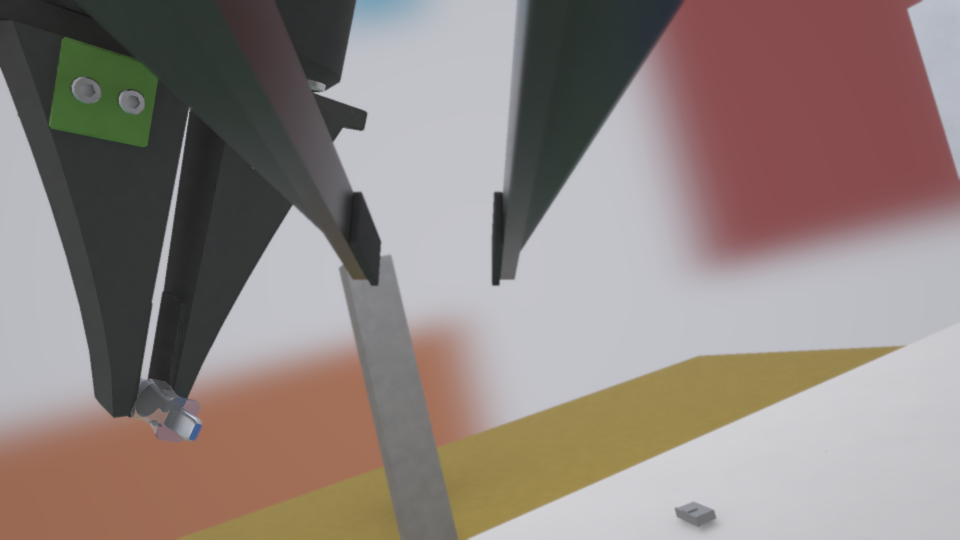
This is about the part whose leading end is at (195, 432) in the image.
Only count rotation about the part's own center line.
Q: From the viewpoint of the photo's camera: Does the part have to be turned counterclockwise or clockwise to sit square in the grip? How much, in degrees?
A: counterclockwise, 18 degrees
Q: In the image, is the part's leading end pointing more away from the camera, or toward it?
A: toward
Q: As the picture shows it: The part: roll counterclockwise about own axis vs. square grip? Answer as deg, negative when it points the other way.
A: -18
